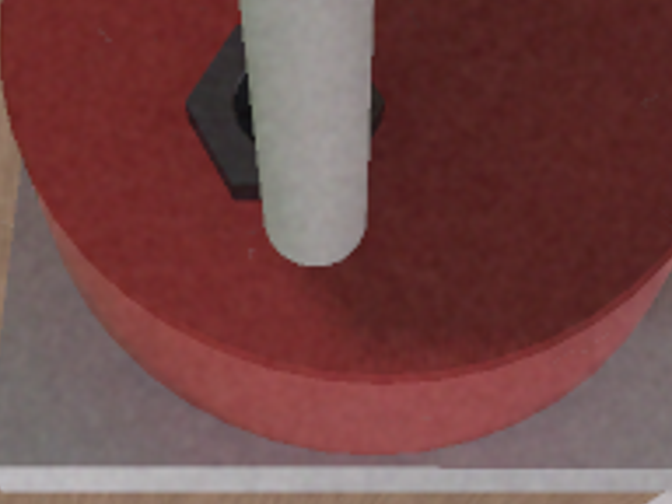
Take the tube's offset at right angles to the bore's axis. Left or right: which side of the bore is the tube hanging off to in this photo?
right
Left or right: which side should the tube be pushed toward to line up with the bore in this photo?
left
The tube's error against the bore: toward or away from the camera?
Toward
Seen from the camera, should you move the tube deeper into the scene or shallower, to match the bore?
Deeper
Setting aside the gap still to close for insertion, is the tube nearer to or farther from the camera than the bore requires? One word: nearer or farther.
nearer
